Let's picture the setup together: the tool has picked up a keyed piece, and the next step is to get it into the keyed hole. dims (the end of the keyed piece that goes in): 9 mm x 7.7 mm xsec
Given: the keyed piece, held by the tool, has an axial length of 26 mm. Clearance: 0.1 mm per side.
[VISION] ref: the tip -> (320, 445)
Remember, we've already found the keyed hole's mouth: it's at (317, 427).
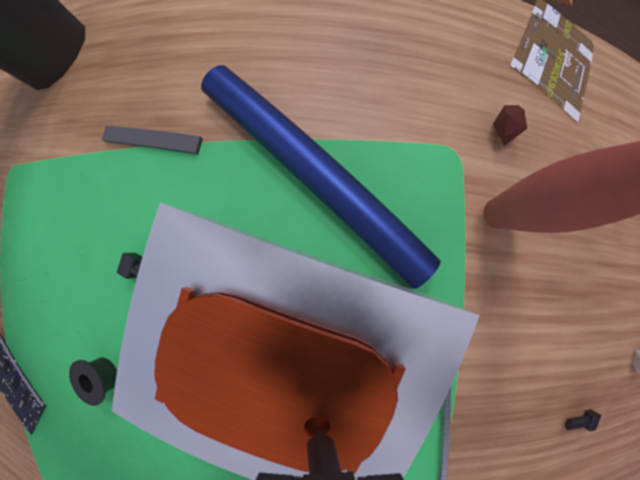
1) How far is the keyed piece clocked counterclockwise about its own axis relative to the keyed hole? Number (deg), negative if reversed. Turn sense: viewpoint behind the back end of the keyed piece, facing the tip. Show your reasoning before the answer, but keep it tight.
Across its tip, its midline runs from (306, 445) to (334, 444)
Matched to the keyed hole, that would run from (307, 442) to (333, 447)
So it's rolled about 19° counterclockwise
=> 19

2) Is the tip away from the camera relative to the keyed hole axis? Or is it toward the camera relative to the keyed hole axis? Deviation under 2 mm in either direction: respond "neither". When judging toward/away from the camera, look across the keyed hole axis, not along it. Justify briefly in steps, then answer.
Tip at (320, 445), keyed hole at (317, 427)
Gap along the axis ≈ 9.0 mm
Pushed straight in, it lands at (321, 428)
Its miss has a component of 0.9 px away from the camera
Scale that way ≈ 2.71 px/mm
Offset = 0.9 / 2.71 = 0.3 mm
=> neither

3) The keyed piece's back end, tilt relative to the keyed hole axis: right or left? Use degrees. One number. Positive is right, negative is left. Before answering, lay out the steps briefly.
Tip at (320, 445)
10 mm back along its center line: (324, 467)
If it were straight, that would be at (319, 466)
The difference has a component of 4.5 px right
At about 4.13 px/mm, that's 4.5 / 4.13 = 1.1 mm
Its back end leans asin(1.1 / 10) = 6° that way, so its tip points left
=> 6

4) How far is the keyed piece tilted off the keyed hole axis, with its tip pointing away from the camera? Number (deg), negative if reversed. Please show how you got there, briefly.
If it were straight, the keyed piece would be seen about 35° from end-on
It's seen about 37° from end-on
Its back end leans 37 - 35 = 2° away from the camera, so its tip points toward the camera
=> -2
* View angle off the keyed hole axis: 32 deg
